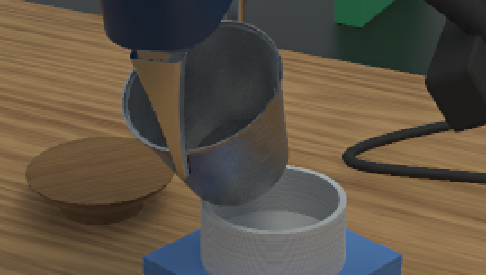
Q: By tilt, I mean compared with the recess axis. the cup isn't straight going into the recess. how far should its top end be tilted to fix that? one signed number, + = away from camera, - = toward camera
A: +26°
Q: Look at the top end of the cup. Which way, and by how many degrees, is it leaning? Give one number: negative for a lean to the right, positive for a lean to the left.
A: +16°
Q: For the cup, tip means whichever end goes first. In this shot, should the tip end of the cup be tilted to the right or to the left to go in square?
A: It should be tilted to the left.
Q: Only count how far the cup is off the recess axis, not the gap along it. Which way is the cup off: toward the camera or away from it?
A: Away from the camera, 9.0 mm.
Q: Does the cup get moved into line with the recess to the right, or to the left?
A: right
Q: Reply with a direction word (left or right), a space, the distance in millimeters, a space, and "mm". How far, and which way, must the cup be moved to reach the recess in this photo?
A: right 18.1 mm
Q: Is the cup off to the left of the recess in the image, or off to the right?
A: It's off to the left.
